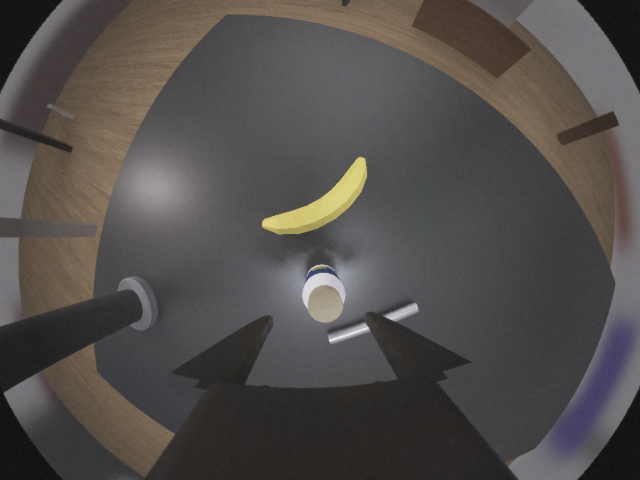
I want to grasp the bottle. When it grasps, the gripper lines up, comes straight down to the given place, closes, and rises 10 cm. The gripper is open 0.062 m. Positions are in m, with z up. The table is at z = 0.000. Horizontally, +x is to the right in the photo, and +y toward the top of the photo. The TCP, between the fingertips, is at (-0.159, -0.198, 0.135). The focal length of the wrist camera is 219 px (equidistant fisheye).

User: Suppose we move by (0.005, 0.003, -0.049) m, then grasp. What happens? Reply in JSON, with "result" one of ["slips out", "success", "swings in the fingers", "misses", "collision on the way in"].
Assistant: {"result": "success"}

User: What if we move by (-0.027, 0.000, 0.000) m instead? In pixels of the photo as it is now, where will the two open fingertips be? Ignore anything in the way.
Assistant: (236, 318) and (325, 319)

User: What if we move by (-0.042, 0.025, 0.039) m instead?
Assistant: (183, 296) and (296, 300)

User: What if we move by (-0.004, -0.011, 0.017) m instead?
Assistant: (262, 345) and (362, 343)

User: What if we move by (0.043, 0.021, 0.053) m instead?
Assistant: (349, 323) and (469, 306)

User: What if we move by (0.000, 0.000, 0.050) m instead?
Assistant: (254, 357) and (386, 353)

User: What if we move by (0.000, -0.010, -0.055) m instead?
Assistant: (284, 308) and (351, 306)

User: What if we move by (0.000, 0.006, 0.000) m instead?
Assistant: (272, 312) and (364, 309)
